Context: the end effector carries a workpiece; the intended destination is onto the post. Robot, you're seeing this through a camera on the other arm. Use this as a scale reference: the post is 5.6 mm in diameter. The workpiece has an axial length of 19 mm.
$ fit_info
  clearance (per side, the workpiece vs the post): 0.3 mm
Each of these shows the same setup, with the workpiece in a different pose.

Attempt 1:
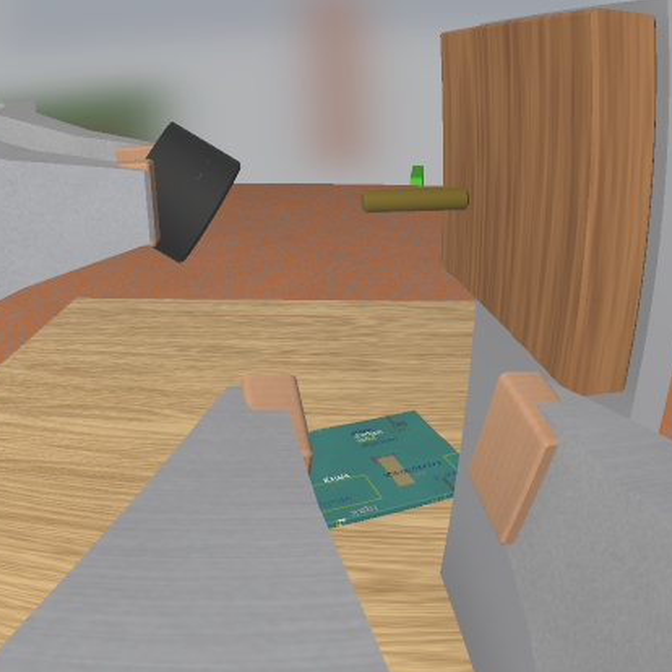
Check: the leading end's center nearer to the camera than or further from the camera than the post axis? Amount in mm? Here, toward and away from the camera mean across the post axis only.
1 mm further
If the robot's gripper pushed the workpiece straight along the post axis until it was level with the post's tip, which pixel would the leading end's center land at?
[361, 206]

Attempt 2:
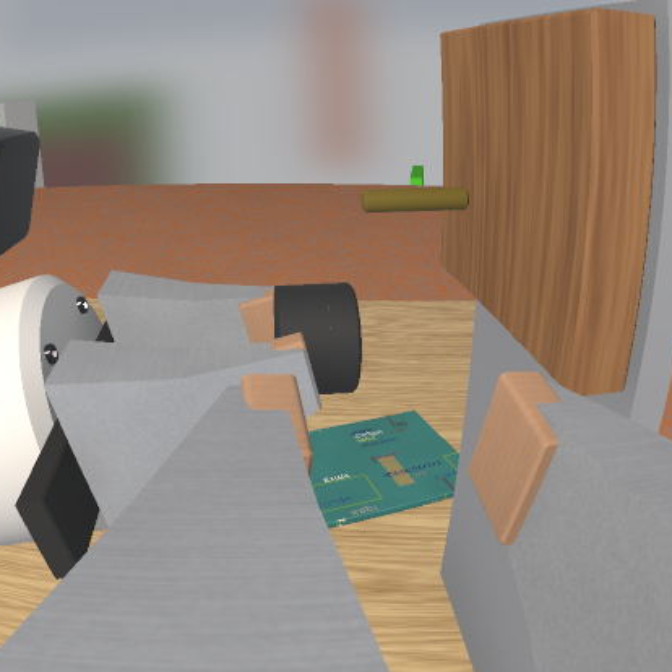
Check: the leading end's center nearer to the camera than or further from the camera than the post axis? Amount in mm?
12 mm further
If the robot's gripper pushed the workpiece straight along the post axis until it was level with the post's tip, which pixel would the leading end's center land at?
[360, 337]

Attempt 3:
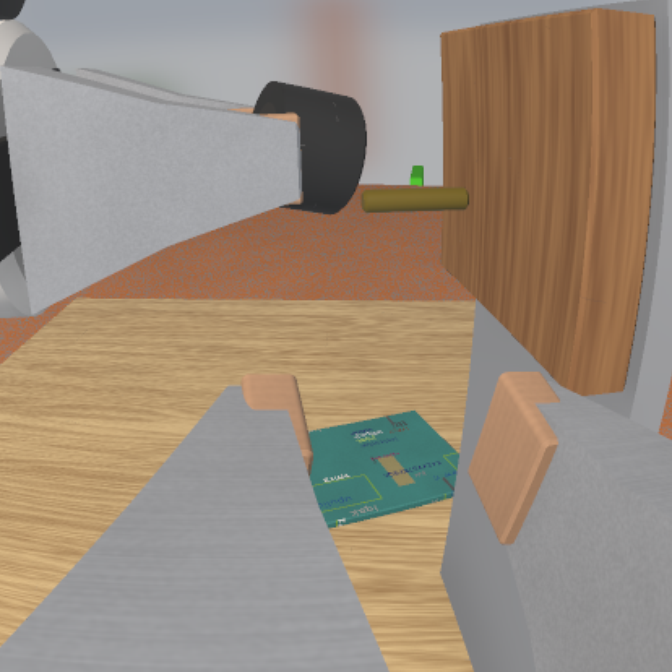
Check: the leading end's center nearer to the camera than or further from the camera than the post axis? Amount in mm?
2 mm nearer
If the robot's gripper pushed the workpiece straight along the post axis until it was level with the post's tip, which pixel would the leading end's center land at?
[361, 155]

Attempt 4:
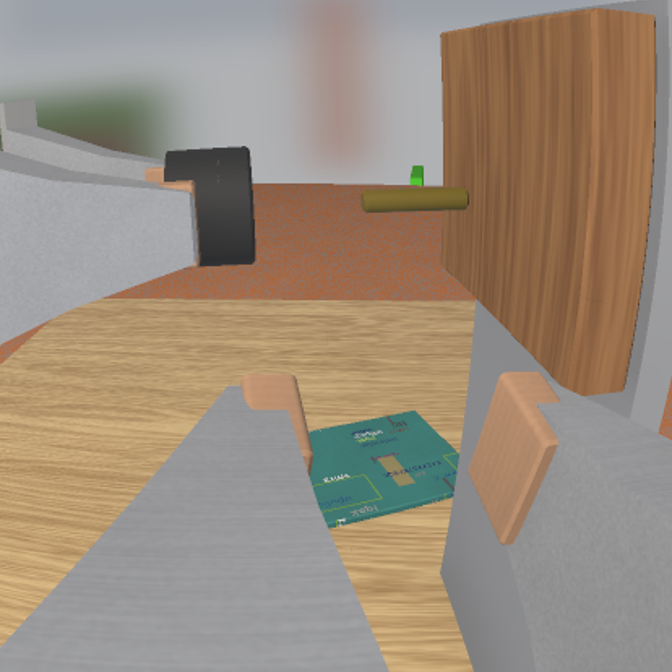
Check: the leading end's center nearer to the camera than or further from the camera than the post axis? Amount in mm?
1 mm further
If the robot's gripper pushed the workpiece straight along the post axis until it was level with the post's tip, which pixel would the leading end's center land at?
[361, 200]

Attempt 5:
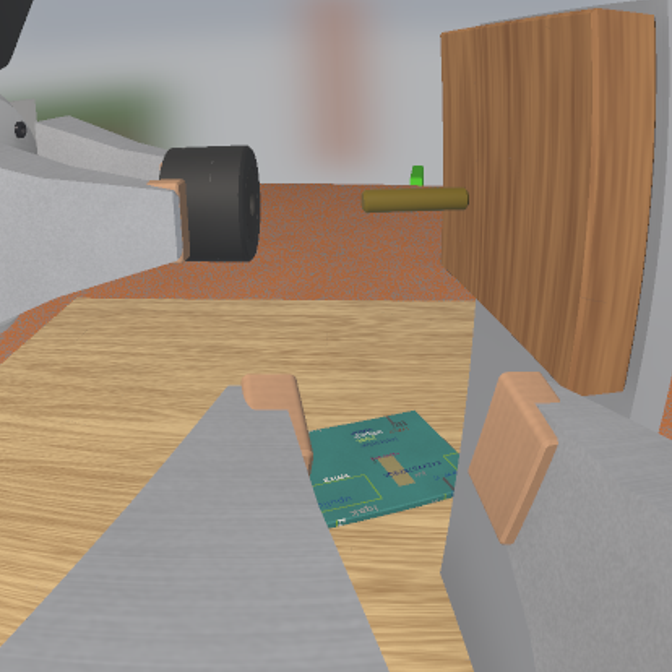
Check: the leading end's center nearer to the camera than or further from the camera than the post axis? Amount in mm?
3 mm further
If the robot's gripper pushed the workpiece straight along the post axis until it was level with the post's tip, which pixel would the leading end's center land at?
[360, 198]

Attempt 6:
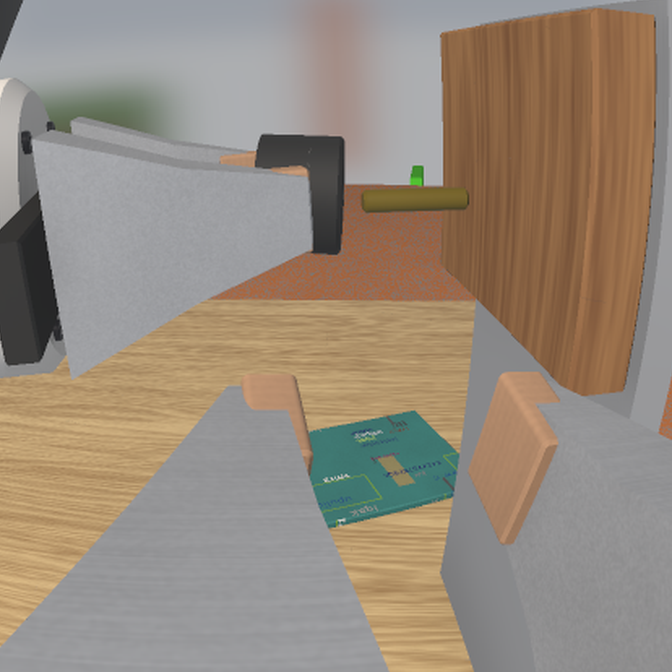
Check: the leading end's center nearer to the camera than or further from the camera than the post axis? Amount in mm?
0 mm
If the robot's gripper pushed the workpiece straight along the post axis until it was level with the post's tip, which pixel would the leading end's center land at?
[362, 195]

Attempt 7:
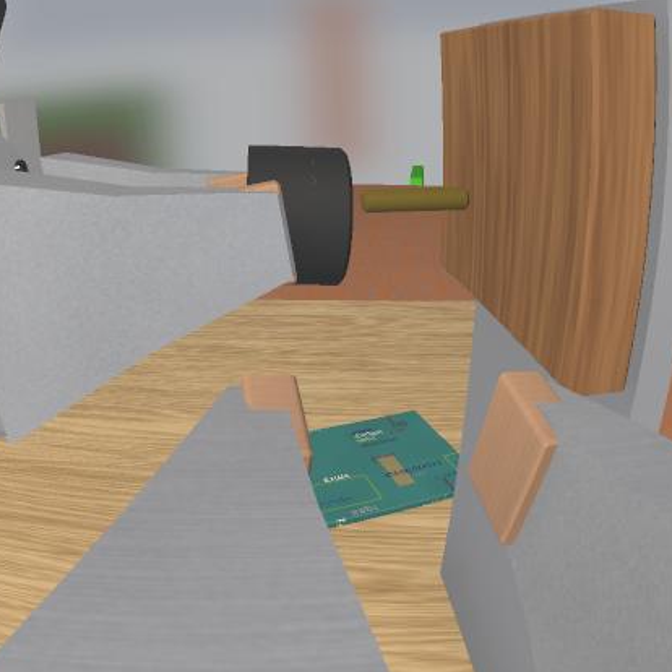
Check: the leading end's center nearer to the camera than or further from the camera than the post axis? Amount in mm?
21 mm nearer
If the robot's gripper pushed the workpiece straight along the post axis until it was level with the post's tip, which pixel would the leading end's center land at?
[382, 215]

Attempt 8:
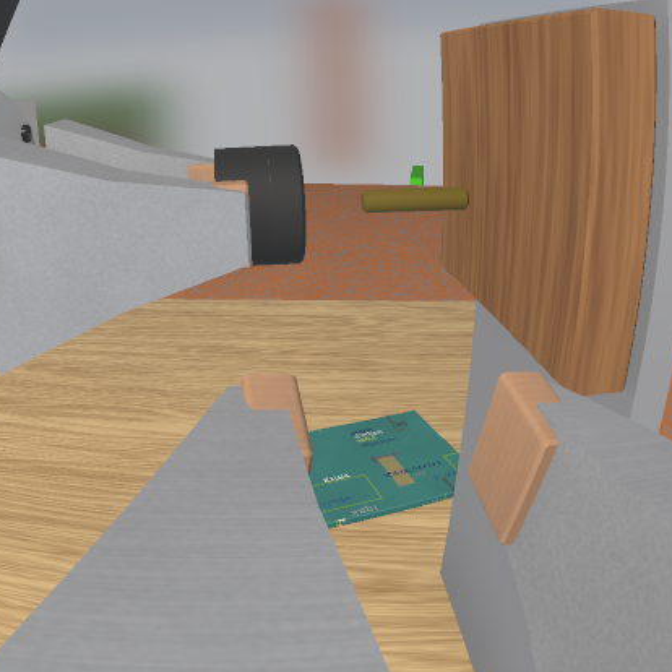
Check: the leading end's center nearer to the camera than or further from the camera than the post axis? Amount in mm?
0 mm
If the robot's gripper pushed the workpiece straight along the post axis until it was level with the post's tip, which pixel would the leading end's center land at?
[362, 201]
